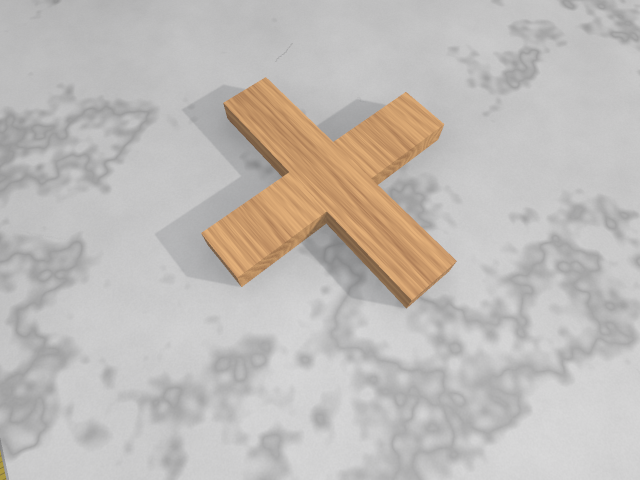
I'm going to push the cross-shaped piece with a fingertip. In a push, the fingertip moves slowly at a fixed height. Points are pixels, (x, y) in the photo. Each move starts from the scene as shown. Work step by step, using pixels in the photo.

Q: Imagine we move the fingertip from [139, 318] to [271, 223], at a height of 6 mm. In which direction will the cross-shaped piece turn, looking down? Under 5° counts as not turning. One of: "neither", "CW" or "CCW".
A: Center of mass: [329, 182]
The line of the push goes through the center of mass.
That leaves almost no lever to turn it.
Answer: neither

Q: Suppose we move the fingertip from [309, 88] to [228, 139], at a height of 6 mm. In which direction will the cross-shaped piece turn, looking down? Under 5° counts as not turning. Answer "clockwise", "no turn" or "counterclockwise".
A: Center of mass: [329, 182]
Looking along the push, its line passes 50 mm right of the center of mass.
Pushing on the right turns it counterclockwise.
Answer: counterclockwise

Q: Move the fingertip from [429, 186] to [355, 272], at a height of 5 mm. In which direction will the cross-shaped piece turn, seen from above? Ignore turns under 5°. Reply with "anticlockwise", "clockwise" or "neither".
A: Center of mass: [329, 182]
Looking along the push, its line passes 37 mm left of the center of mass.
Pushing on the left turns it clockwise.
Answer: clockwise

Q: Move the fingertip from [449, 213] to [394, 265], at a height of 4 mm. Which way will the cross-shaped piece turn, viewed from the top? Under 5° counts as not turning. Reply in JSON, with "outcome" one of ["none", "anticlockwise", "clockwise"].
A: Center of mass: [329, 182]
Looking along the push, its line passes 48 mm left of the center of mass.
Pushing on the left turns it clockwise.
Answer: {"outcome": "clockwise"}

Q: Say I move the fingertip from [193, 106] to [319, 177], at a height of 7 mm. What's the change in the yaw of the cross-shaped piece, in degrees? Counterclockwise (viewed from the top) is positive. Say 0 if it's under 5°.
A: Center of mass: [329, 182]
Looking along the push, its line passes 1 mm right of the center of mass.
The fingertip meets that side 73° from head-on, so it slides along it, and the force ends up left of the center of mass.
That turns it clockwise.
Answer: -8
